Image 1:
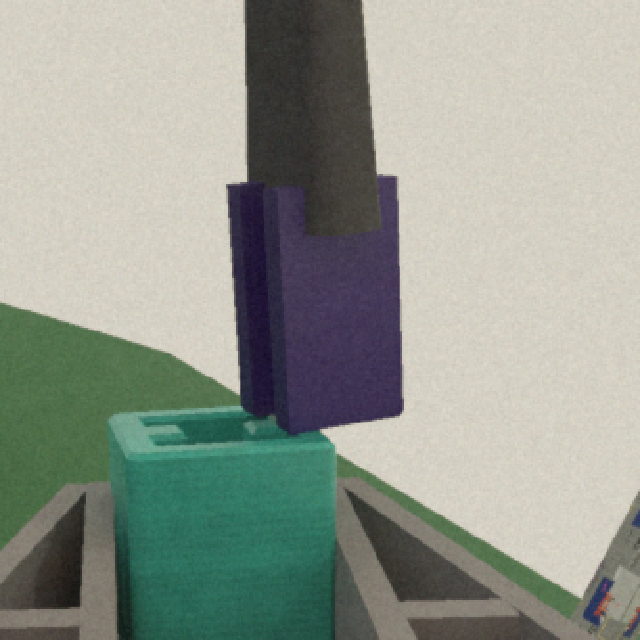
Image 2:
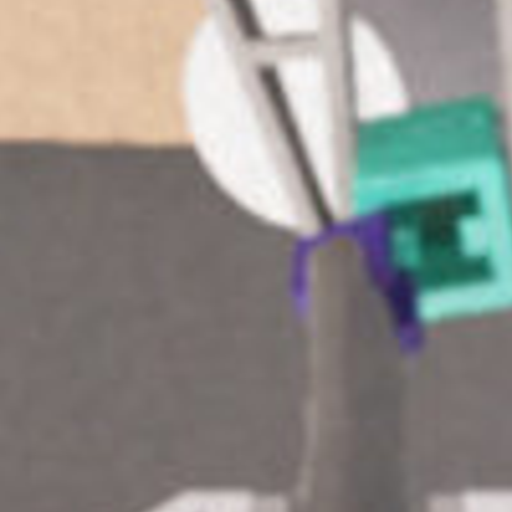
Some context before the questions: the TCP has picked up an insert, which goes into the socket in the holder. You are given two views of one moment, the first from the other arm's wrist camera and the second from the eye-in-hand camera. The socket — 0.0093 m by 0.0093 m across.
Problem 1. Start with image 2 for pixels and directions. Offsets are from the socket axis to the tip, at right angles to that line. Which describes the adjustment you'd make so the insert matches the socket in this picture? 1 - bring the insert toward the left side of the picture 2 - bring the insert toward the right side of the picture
2
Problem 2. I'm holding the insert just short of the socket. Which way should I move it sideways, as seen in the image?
Right.
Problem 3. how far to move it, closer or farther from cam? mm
closer, 2.2 mm
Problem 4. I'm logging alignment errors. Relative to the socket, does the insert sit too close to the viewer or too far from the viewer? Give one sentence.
It sits too far from the viewer.
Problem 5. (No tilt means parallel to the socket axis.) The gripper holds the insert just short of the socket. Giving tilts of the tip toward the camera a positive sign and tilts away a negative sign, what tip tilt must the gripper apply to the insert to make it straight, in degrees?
+2°
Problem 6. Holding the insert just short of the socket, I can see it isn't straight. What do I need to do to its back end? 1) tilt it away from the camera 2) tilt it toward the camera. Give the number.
1
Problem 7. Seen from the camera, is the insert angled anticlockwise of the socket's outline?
Yes
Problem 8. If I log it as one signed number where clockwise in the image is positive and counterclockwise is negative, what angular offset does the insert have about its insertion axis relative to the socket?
-12°
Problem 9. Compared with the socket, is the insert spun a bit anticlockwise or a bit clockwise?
anticlockwise
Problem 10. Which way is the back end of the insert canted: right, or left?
It's canted right.
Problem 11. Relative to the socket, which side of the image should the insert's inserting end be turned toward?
Right
